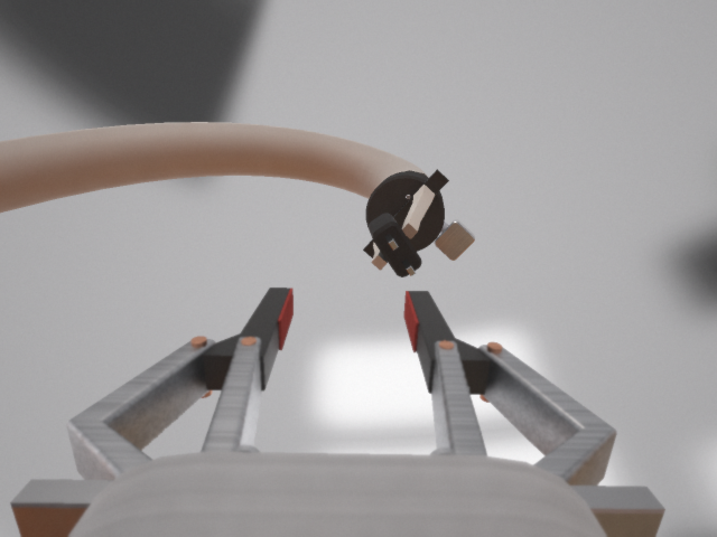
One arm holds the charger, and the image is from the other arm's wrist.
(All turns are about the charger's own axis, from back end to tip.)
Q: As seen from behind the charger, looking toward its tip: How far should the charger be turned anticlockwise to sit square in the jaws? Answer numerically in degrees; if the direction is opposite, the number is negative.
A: -16
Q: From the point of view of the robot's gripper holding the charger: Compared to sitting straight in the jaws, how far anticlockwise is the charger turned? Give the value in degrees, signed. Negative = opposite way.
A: 16
